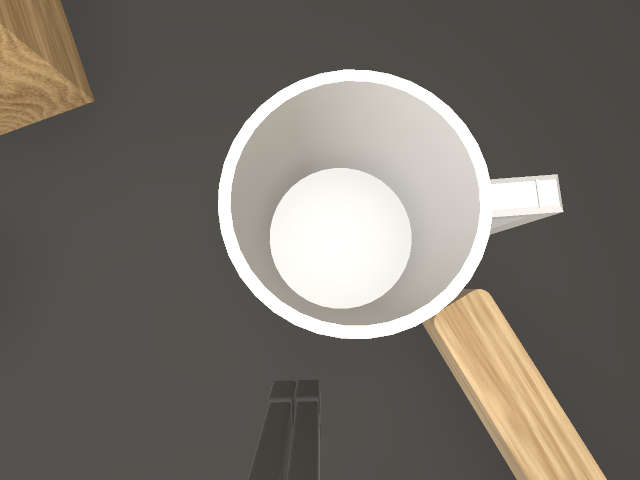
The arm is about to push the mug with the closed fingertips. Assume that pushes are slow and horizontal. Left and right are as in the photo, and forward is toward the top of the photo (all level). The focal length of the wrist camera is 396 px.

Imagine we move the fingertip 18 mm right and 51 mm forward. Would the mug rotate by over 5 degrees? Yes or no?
No

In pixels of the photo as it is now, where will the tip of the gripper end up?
(341, 267)

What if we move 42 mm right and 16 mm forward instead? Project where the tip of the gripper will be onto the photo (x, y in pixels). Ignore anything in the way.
(402, 357)

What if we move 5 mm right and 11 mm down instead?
(311, 392)

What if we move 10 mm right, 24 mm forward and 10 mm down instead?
(323, 334)
